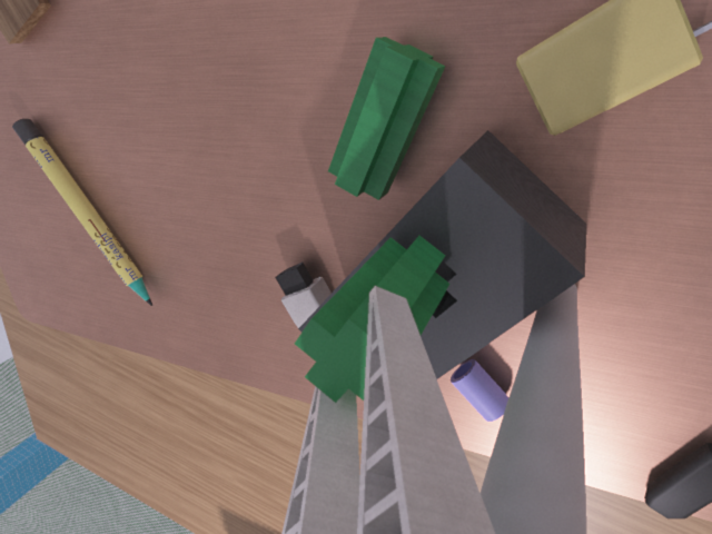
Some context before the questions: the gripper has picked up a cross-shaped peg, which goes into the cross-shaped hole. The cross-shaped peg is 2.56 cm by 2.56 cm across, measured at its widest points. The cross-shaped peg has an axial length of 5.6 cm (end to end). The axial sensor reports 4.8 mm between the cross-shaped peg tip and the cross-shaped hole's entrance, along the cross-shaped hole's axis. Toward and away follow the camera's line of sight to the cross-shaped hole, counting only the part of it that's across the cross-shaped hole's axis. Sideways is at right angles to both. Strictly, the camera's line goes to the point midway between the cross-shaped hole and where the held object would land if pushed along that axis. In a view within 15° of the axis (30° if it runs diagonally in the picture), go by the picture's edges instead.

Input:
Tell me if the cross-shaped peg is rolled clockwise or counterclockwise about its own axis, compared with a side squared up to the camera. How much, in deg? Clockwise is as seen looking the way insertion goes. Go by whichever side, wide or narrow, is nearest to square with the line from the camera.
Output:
clockwise, 2°

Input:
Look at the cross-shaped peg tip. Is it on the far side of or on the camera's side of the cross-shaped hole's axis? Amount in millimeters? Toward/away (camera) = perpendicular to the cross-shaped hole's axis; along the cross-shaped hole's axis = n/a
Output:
camera's side, 5.5 mm

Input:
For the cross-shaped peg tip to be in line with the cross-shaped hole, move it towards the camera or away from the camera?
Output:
away

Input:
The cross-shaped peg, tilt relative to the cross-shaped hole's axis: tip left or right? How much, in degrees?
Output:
0°

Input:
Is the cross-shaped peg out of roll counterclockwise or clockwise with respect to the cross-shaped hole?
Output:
counterclockwise

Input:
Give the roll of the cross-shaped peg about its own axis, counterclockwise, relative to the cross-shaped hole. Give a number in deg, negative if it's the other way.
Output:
7

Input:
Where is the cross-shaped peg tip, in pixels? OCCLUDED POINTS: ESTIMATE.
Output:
[411, 271]

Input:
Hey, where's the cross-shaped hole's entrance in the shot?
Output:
[419, 284]

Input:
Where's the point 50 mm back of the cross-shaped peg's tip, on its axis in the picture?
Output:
[351, 350]

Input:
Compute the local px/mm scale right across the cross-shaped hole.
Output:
2.8

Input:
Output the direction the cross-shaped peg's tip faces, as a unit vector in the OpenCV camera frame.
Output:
[0.41, -0.41, 0.81]

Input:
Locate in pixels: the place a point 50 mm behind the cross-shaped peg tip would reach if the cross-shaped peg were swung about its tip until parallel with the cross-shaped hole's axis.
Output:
[351, 350]

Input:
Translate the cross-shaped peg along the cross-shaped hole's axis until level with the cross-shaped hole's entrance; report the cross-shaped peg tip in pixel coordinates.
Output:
[415, 265]
